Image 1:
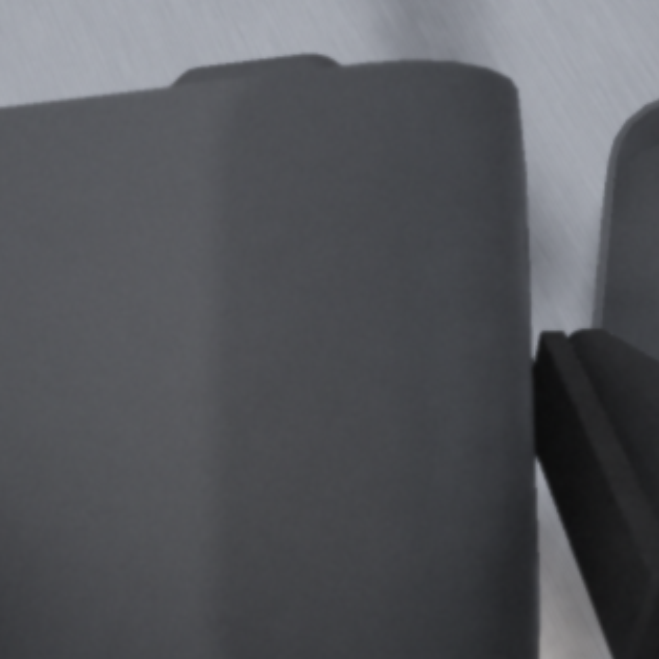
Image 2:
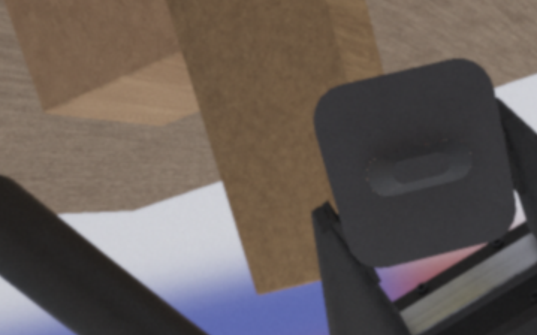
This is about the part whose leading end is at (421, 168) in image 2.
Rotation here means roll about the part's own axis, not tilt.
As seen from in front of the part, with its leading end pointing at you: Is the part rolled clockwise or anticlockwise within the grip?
Clockwise

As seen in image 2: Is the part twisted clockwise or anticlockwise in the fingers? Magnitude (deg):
Clockwise, 17°
